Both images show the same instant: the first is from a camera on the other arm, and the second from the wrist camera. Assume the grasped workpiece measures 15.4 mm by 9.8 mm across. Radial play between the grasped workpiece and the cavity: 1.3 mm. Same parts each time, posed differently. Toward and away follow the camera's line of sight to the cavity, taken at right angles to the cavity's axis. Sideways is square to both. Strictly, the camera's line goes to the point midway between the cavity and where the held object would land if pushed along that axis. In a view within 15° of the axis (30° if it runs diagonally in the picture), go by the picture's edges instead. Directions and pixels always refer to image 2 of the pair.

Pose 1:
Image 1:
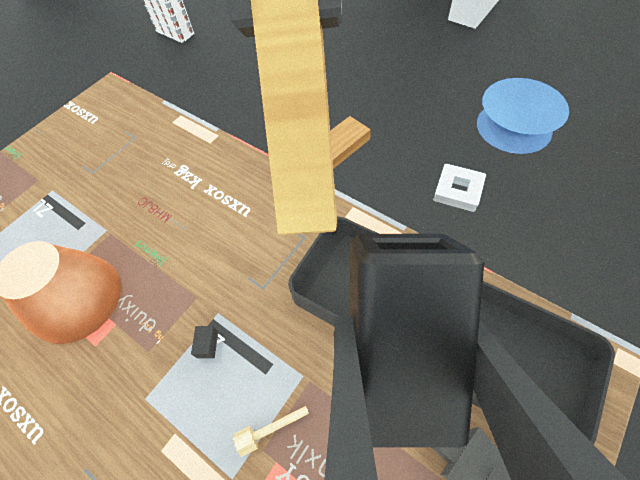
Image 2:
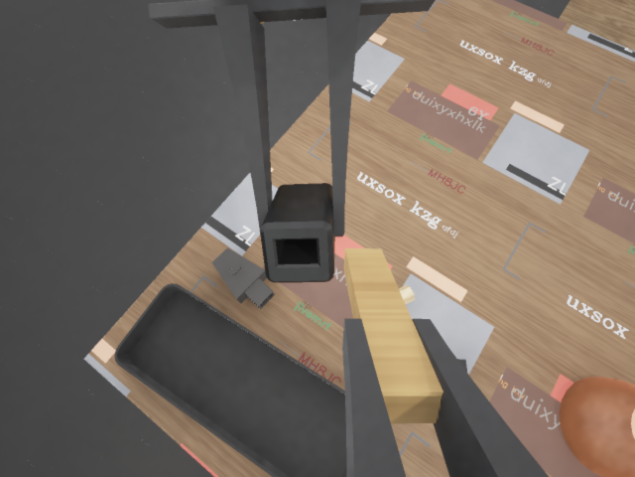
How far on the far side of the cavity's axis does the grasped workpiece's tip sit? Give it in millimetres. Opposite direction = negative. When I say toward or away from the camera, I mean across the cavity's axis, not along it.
-1.3
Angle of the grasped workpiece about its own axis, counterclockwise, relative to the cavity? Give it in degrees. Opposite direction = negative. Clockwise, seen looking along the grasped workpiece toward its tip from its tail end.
-4.6
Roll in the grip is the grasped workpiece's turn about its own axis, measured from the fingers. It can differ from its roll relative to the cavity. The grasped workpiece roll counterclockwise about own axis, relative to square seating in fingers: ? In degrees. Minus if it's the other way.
0.0
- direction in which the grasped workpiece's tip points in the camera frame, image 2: [-0.03, -0.39, 0.92]
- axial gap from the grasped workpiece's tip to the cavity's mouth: 3.6 mm

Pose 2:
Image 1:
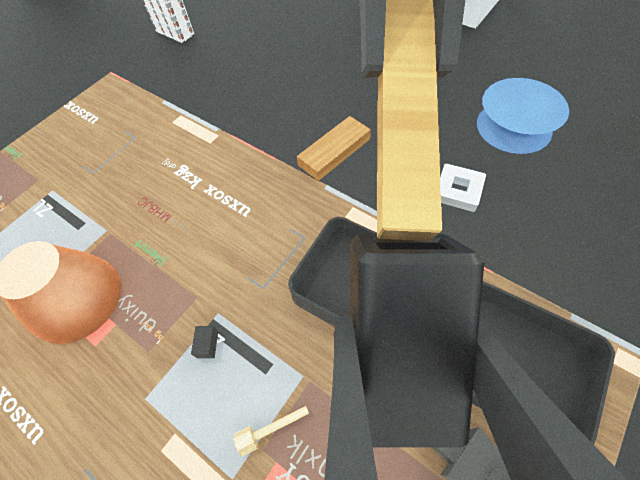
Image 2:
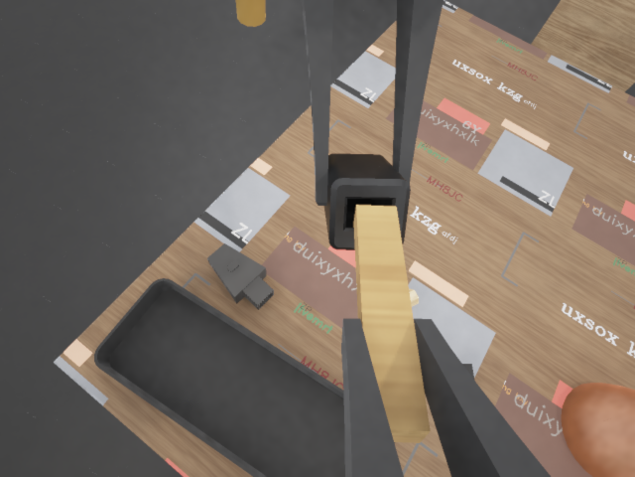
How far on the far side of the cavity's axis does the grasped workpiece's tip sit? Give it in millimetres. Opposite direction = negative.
-0.4
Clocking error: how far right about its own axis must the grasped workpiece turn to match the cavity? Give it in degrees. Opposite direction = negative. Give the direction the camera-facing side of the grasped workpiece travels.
0.0
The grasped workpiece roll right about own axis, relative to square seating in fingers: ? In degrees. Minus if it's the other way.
-0.6
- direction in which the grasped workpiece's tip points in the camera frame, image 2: [0.03, -0.76, 0.65]
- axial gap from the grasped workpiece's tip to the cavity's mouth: 2.4 mm
